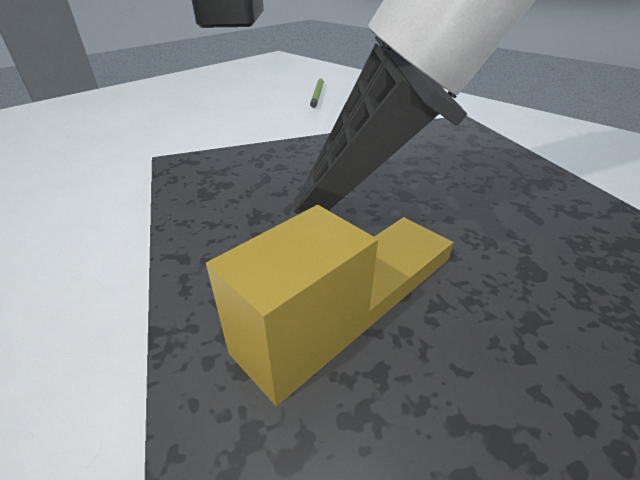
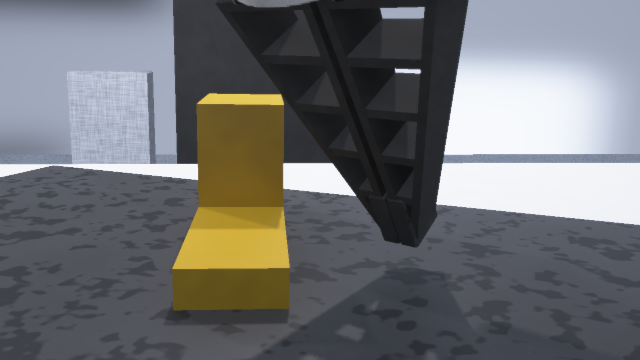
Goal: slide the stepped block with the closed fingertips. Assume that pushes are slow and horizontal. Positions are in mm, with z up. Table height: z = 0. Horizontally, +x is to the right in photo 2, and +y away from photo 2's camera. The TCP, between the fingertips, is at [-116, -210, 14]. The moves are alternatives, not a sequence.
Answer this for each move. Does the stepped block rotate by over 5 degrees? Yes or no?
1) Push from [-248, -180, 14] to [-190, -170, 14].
No
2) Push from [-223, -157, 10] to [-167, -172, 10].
Yes
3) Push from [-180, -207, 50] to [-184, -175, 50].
No
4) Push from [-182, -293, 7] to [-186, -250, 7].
No
